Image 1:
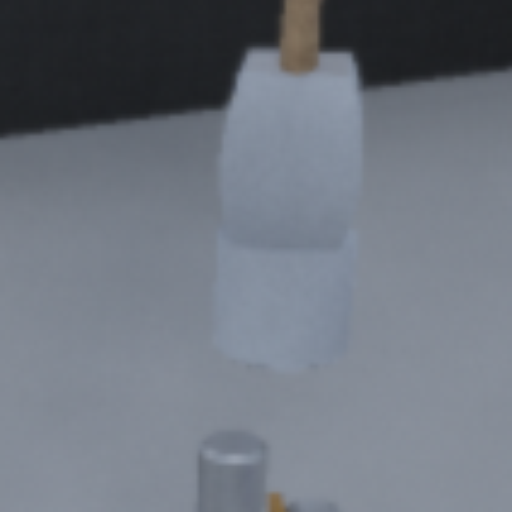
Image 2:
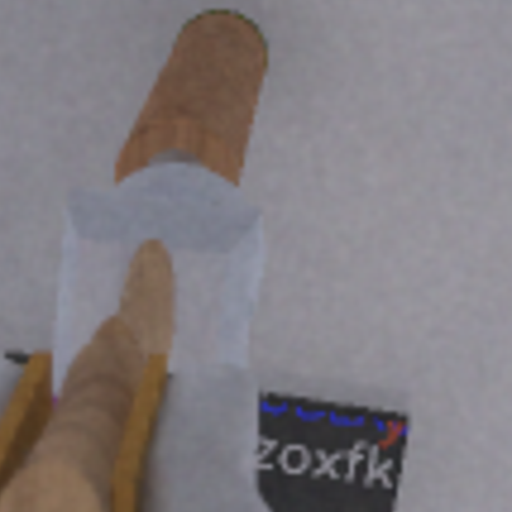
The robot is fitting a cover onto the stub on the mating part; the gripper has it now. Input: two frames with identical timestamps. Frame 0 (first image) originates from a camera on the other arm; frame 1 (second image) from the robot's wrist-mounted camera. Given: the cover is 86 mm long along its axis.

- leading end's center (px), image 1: (280, 345)
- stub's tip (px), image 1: (234, 442)
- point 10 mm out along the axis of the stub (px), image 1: (238, 354)
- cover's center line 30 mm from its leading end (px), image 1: (299, 53)
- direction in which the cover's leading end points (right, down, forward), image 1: [-0.01, 0.89, 0.46]
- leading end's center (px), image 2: (175, 252)
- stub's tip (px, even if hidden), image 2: (124, 320)
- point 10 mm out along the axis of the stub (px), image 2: (113, 351)
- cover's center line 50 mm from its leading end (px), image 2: (118, 388)
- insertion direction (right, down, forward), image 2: [0.03, -0.27, 0.96]
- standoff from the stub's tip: 7.7 mm
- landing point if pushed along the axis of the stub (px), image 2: (182, 232)
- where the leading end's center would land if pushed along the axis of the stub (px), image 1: (276, 411)

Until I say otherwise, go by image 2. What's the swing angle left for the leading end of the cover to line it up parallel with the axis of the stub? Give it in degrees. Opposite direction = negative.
0

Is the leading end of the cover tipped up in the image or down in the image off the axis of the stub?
down

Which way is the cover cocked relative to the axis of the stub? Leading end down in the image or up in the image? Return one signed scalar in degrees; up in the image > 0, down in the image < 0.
-3

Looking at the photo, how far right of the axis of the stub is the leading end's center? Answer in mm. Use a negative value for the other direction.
4.7

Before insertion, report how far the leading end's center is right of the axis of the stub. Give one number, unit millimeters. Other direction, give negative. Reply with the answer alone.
4.7

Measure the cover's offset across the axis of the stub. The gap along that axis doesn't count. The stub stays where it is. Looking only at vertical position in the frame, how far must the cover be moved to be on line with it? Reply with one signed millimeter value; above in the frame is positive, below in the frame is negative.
-7.3 mm

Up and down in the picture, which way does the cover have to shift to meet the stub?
Down

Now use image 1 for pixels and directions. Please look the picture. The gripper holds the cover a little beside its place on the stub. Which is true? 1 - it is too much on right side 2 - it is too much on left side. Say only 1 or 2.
1

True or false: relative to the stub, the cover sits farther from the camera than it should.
True

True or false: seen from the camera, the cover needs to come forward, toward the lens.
True
